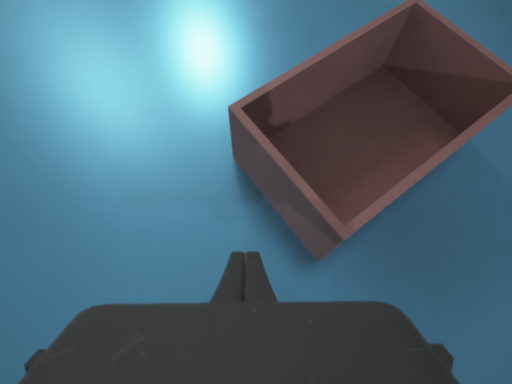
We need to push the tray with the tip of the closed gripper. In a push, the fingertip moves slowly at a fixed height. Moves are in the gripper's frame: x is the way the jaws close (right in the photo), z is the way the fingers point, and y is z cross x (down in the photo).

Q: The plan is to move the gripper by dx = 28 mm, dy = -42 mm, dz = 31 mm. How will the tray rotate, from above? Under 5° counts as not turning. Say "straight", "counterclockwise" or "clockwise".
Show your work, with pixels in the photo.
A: The push goes from (245, 265) to (300, 158).
In the photo, it goes mostly up.
The center of mass is at (364, 131). Projected to the push's height, it's at (368, 124).
The push's line passes left of the center of mass.
Pushing up, left of the center of mass, turns it clockwise.
Answer: clockwise
